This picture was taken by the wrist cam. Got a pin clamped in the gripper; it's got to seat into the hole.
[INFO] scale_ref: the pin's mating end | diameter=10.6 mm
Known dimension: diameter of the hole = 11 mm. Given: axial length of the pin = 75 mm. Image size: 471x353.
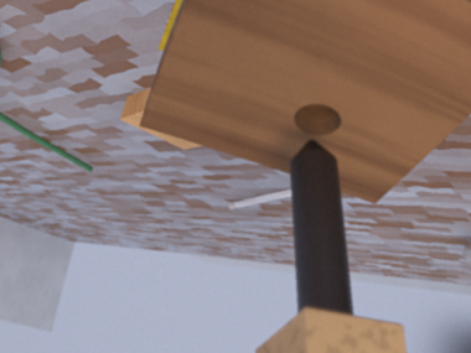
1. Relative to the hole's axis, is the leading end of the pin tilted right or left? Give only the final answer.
left

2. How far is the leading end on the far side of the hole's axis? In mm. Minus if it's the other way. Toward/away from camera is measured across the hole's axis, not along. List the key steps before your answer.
Leading end at x=311, y=142, hole at x=317, y=120
Gap along the axis ≈ 7.3 mm
Pushed straight in, it lands at x=313, y=119
Its miss has a component of 0.4 px toward the camera
Scale that way ≈ 2.85 px/mm
Offset = 0.4 / 2.85 = 0.1 mm
Final answer: -0.1

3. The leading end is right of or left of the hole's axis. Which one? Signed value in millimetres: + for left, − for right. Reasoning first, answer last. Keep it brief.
Leading end at x=311, y=142, hole at x=317, y=120
Gap along the axis ≈ 7.3 mm
Pushed straight in, it lands at x=313, y=119
Its miss has a component of 3.9 px left
Scale that way ≈ 4.3 px/mm
Offset = 3.9 / 4.3 = 0.9 mm
Final answer: 0.9

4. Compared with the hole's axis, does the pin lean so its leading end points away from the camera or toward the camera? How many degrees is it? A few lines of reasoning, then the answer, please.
If it were straight, the pin would be seen about 50° from end-on
It's seen about 49° from end-on
Its tail end leans 50 - 49 = 1° toward the camera, so its leading end points away from the camera
Final answer: 1° away
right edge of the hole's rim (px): x=341, y=122
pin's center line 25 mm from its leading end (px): x=319, y=236
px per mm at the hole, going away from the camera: 2.8
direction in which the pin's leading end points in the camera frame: [-0.03, -0.88, 0.46]
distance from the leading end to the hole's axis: 0.9 mm
